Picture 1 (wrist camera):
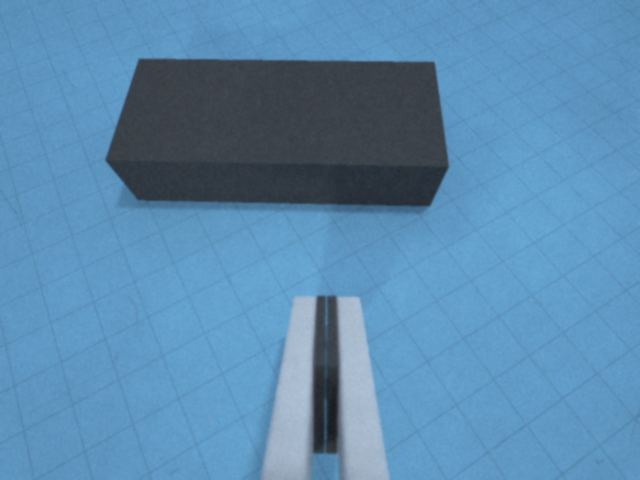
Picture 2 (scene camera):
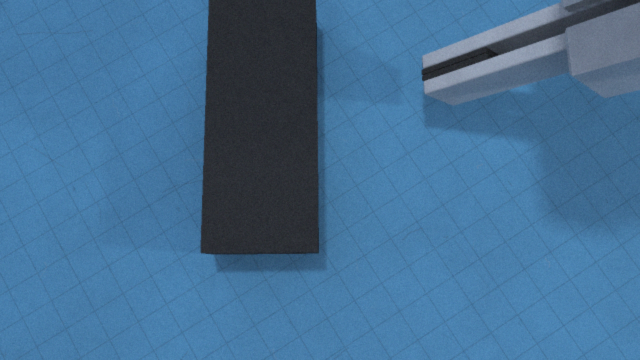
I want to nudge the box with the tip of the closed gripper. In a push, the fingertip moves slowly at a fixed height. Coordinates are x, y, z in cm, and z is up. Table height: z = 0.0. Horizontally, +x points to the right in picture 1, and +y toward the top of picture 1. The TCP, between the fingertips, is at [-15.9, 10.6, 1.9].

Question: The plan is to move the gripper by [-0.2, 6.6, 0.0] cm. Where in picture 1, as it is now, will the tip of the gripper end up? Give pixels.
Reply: [319, 136]

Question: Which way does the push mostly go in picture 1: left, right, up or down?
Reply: up

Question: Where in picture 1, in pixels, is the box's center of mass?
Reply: [284, 132]

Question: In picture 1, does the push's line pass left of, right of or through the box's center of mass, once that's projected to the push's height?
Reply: Right of it

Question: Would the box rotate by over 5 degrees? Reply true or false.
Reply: true

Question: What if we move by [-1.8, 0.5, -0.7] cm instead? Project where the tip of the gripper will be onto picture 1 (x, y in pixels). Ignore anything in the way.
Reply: [263, 321]

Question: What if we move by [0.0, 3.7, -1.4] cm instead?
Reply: [325, 231]

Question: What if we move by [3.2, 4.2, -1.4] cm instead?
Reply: [418, 218]
